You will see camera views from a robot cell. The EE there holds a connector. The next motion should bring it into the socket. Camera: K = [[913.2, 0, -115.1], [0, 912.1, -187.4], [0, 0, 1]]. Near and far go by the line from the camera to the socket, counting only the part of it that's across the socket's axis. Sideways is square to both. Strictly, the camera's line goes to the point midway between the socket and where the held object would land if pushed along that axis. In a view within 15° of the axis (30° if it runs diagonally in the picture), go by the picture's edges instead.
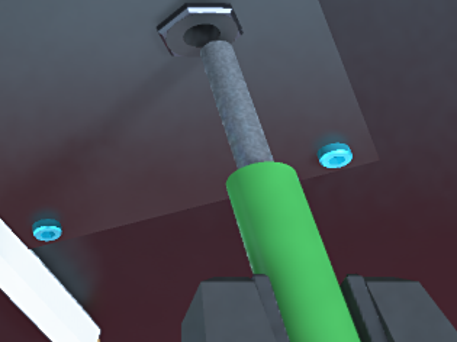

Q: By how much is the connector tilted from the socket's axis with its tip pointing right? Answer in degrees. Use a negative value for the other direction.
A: 0.0
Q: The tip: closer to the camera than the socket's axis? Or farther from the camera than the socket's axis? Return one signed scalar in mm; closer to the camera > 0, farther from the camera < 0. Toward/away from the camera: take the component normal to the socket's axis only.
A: -2.8
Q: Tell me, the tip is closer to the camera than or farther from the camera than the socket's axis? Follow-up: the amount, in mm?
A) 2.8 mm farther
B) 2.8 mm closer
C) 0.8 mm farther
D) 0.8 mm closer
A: A
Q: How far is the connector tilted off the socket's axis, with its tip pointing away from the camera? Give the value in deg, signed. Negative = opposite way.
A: 0.2
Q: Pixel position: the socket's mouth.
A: (201, 35)
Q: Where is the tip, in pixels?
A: (214, 46)
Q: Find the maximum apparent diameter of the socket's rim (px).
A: 37 px
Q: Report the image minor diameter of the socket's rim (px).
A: 22 px
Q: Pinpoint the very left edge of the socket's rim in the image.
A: (183, 39)
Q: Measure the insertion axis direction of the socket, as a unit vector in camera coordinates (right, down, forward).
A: [0.00, -0.62, 0.79]
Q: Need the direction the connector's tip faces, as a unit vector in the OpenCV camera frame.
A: [0.00, -0.61, 0.79]
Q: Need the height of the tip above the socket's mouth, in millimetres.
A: 0.2 mm
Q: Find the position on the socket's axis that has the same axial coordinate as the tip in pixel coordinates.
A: (201, 36)
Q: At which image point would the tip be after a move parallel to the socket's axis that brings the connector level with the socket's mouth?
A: (214, 45)
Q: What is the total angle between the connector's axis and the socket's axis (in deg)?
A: 0.2 degrees
